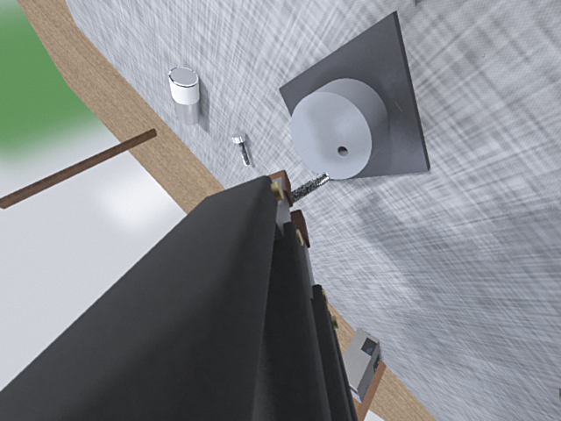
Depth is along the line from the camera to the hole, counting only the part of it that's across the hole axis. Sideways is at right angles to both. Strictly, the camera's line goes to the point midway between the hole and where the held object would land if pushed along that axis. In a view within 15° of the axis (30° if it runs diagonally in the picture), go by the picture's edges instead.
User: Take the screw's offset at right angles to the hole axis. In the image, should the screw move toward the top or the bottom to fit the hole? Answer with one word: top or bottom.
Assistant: top
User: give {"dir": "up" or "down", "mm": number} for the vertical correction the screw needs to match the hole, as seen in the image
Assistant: {"dir": "up", "mm": 3.5}
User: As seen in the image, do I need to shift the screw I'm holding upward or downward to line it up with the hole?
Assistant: upward
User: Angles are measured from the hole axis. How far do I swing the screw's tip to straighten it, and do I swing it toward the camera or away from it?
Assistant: 15°, away from the camera
